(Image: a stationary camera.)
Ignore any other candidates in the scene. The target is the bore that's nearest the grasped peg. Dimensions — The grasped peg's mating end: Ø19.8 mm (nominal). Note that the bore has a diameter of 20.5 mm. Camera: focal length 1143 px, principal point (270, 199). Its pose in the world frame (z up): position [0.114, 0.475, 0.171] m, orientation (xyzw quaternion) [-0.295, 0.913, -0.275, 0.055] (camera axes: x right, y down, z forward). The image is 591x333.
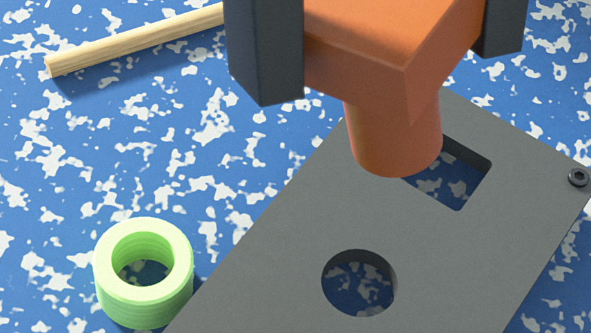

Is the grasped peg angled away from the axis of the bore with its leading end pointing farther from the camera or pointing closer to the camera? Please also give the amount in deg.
1° closer
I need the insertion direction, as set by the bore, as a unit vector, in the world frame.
[0.00, 0.00, -1.00]
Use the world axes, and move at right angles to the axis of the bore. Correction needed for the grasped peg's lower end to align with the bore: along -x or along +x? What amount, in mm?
0.1 mm -x
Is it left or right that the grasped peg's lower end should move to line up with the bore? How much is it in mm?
0.2 mm right
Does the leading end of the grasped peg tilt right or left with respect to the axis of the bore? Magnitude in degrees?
15° right
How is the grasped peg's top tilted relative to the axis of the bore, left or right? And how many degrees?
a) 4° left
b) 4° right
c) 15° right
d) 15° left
d
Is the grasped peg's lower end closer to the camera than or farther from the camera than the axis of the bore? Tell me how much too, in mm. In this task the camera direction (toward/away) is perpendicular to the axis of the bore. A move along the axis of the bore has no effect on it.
0.2 mm closer
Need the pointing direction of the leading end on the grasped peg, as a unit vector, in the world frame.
[-0.24, -0.07, -0.97]
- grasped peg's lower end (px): (396, 141)
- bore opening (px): (359, 282)
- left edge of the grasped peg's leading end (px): (352, 137)
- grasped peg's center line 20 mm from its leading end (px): (388, 78)
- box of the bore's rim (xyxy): [321, 248, 397, 317]
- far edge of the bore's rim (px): (368, 250)
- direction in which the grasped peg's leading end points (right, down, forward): [0.18, 0.60, 0.78]
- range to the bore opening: 30.3 cm
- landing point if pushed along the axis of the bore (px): (358, 282)
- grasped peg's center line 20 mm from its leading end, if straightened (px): (412, 84)
